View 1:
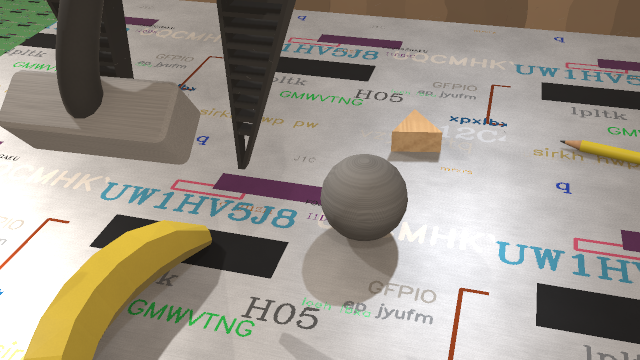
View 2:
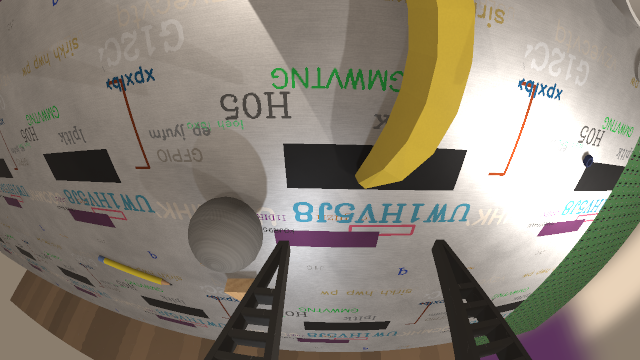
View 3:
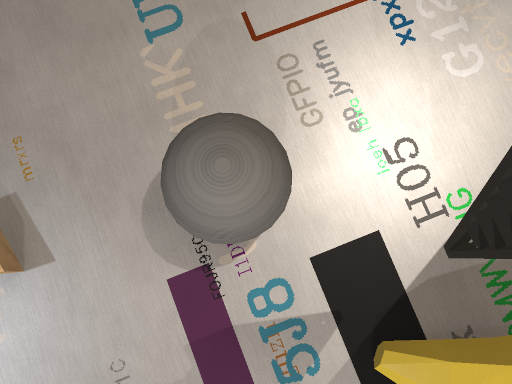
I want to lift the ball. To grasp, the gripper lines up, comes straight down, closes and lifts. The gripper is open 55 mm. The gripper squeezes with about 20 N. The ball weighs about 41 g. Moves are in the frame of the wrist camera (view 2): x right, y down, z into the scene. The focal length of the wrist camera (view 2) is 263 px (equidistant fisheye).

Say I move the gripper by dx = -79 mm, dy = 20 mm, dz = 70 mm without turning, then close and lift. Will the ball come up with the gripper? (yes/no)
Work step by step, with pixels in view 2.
Open fingertips: (190, 243) and (264, 250)
Their height above the table: 31 mm
Way in: clear.
The fingers overlap it by 20 mm from their tips.
Width at the pads: 48 mm
Once gripped, the pads press on it about 15° from head-on.
Weight: about 41 g
Center of mass: (225, 234), 6 mm horizontally from the middle of where it's gripped
The pads can hold that.
Answer: yes
